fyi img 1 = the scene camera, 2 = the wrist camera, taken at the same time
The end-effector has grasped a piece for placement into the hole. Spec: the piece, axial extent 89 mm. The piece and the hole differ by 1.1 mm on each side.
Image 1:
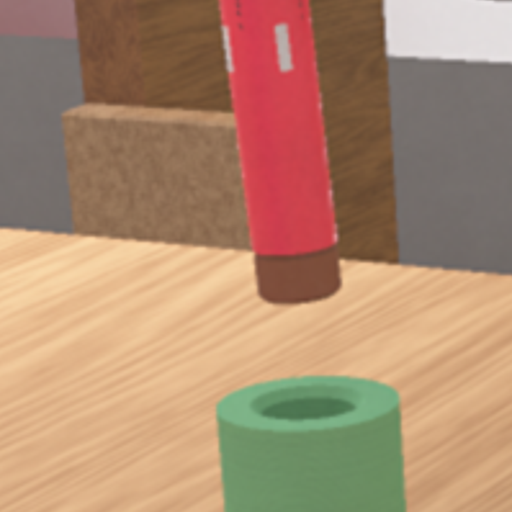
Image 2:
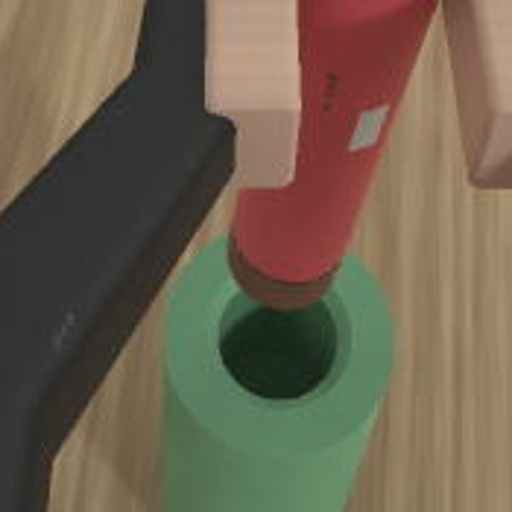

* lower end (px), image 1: (300, 295)
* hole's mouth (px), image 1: (307, 402)
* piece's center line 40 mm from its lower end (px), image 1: (271, 60)
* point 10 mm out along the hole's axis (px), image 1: (304, 346)
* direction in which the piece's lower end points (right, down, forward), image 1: [0.09, 0.93, 0.36]
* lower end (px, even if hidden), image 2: (281, 256)
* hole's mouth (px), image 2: (278, 332)
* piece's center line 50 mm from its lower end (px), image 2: (348, 30)
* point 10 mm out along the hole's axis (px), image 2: (283, 301)
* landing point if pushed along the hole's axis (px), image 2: (271, 319)
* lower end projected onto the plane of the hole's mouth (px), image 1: (308, 405)

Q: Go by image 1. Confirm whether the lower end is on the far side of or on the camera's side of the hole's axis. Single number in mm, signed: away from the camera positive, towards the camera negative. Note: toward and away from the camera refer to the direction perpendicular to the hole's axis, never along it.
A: -1.9

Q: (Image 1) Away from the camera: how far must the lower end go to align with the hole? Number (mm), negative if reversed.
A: 1.9

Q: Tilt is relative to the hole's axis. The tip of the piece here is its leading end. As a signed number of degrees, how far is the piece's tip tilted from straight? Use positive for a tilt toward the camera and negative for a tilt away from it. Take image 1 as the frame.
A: +2°

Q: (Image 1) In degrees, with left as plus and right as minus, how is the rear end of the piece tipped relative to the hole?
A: +3°

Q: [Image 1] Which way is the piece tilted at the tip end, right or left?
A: Right

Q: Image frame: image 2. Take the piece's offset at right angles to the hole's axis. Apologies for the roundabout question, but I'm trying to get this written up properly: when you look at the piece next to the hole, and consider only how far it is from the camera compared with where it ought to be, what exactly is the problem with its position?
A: It's too far from the camera
